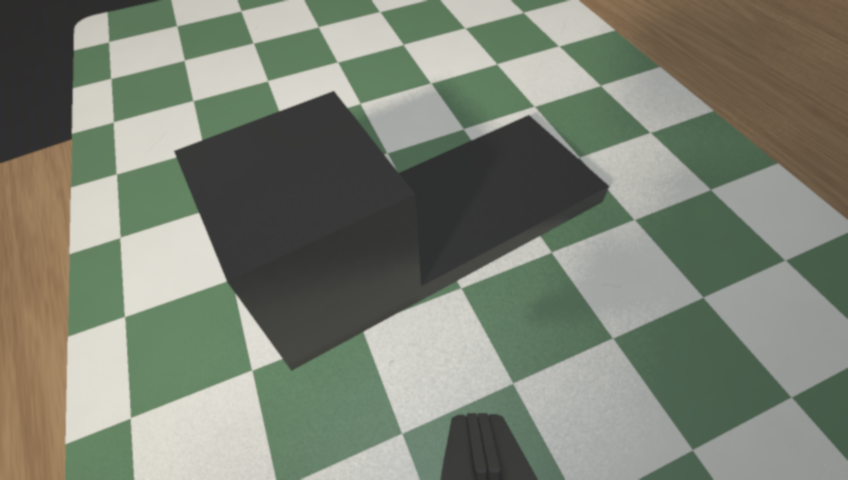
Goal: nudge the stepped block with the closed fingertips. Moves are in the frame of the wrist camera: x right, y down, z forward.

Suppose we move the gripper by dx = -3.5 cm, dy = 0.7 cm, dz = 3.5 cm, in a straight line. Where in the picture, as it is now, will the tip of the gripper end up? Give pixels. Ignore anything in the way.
(355, 403)

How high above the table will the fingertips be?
1.5 cm

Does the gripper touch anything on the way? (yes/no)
no
